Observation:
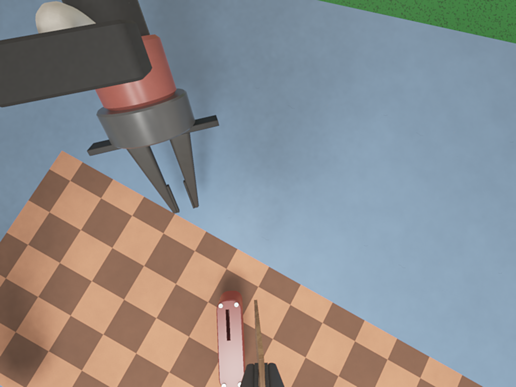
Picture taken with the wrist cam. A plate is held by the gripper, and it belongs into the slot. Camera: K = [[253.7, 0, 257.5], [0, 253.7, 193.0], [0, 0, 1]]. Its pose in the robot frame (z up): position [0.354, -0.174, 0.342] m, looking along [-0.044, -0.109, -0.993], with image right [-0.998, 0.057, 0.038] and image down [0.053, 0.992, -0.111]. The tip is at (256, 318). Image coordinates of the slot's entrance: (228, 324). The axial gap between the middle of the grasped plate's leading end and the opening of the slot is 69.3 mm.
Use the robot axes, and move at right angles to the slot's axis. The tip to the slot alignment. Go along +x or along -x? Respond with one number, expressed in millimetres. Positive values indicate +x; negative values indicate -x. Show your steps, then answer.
Move right ≈ -27.3 mm, along [-0.99, 0.13, 0.00]
Move to the far side ≈ 33.9 mm, along [0.13, 0.99, 0.00]
x: -27.3 × -0.99 + 33.9 × 0.13 = 31.4 mm
Answer: +31.4
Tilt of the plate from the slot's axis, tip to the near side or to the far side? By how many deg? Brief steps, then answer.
Tip at (256, 318)
50 mm back along its center line: (259, 351)
If it were straight, that would be at (258, 345)
The difference has a component of 5.2 px to the far side
At about 1.55 px/mm, that's 5.2 / 1.55 = 3.4 mm
Its rear end leans asin(3.4 / 50) = 4° that way, so its tip points to the near side
Answer: Near side, 4°
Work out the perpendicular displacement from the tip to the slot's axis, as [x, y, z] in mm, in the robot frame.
[31.6, 29.9, 0.0]
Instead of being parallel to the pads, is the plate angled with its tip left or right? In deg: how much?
Left, 2°
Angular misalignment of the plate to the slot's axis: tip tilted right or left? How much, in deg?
Left, 1°
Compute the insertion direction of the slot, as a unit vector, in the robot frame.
[0.00, 0.00, -1.00]
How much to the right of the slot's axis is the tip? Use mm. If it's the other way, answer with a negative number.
+27.3
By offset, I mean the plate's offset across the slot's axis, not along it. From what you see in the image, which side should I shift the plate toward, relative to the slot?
The left
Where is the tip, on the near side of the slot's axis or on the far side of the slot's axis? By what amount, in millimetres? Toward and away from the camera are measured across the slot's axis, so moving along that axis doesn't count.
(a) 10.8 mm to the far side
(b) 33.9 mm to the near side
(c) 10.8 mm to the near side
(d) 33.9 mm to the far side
b
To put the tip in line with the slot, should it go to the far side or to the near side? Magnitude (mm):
Far side, 33.9 mm
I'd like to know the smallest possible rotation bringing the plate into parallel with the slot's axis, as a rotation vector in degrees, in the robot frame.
[4, 0, 0]
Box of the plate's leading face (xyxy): [253, 299, 258, 337]
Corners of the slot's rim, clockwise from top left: (225, 309), (229, 309), (230, 340), (226, 340)
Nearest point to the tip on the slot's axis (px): (221, 357)
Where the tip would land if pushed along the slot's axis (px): (254, 295)
